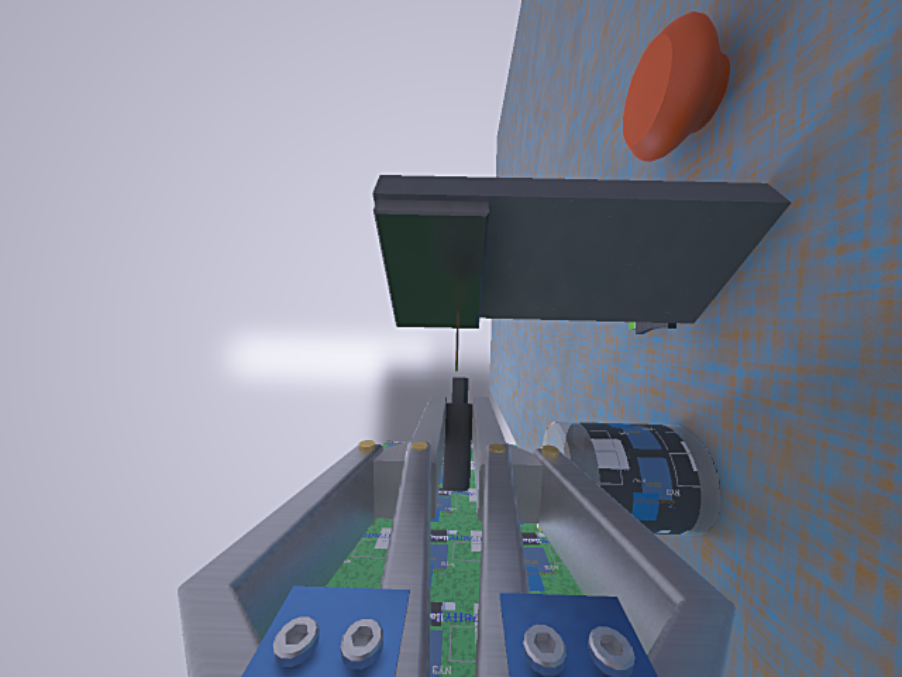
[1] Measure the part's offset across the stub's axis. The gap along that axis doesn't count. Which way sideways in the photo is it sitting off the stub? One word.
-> right
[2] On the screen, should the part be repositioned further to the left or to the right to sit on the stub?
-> It should be repositioned further to the left.
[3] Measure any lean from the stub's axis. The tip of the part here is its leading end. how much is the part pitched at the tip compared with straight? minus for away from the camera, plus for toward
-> +33°
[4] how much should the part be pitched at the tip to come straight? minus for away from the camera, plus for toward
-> -33°
